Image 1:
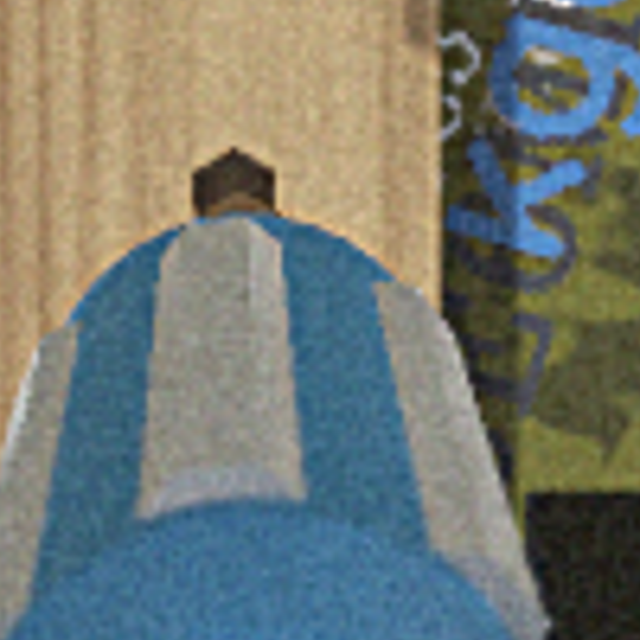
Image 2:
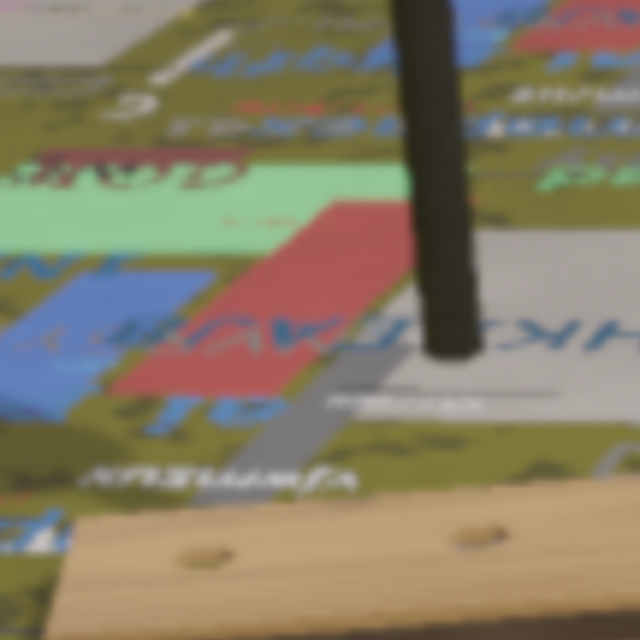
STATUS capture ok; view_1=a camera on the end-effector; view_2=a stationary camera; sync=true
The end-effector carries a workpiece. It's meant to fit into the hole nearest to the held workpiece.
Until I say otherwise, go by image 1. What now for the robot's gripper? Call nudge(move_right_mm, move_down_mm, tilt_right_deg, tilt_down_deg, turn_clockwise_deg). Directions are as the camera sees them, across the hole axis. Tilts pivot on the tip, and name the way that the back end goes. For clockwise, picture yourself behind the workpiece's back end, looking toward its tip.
nudge(0.5, 0.8, 2, 0, 0)
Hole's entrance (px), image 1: (234, 194)
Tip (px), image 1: (240, 234)
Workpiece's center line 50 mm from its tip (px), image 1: (246, 421)
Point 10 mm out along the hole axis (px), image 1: (241, 220)
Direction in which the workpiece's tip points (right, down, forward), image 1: [-0.01, -0.08, 1.00]
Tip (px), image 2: (454, 356)
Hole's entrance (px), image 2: (478, 537)
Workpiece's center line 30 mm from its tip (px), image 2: (425, 49)
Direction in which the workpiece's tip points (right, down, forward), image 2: [0.06, 0.89, 0.46]
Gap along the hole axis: 18.7 mm
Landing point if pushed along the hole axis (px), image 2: (470, 539)
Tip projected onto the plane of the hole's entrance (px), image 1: (228, 184)
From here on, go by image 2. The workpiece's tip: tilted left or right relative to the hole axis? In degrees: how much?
0°
